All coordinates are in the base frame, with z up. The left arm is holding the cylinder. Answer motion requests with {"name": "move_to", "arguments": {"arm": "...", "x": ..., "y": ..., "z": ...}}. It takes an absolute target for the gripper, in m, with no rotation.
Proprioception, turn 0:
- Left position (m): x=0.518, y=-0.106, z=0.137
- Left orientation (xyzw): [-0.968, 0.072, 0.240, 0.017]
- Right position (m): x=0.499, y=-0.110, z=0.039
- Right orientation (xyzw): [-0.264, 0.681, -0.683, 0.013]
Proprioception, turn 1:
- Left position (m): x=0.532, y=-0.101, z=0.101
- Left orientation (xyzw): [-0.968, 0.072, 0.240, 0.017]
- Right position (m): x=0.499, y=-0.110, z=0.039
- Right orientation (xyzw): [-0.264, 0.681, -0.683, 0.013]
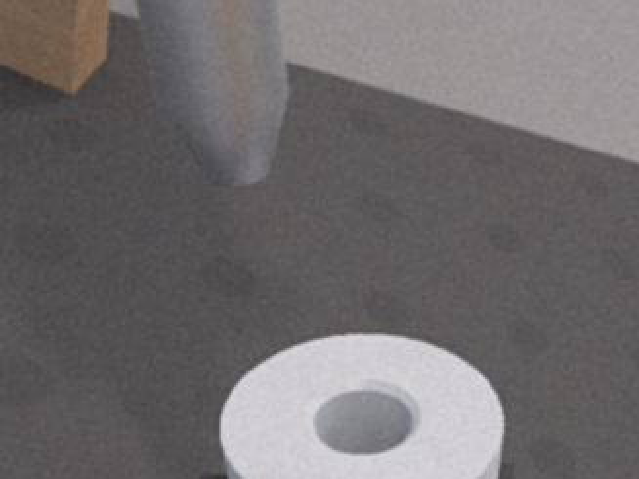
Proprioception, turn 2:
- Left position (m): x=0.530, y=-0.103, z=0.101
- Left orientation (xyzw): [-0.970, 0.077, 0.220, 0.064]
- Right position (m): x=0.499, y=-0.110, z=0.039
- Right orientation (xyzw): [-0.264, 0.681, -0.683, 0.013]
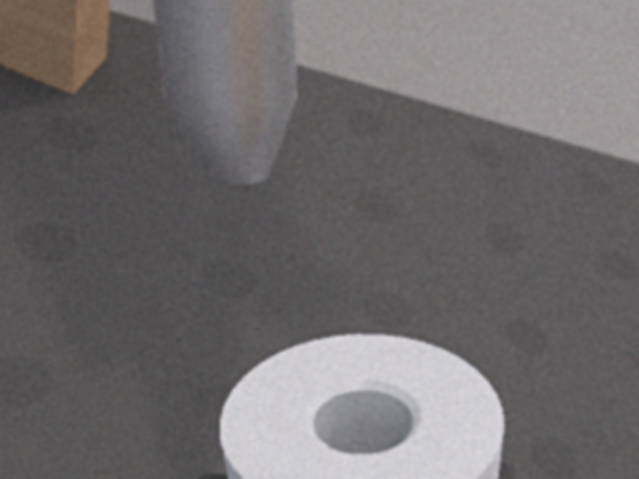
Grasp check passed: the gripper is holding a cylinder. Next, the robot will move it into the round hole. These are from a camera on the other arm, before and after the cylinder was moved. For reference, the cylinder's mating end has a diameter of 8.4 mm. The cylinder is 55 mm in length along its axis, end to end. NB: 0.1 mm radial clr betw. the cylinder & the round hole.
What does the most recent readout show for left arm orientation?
[-0.970, 0.077, 0.220, 0.064]
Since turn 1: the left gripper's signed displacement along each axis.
x=-0.002, y=-0.002, z=0.000
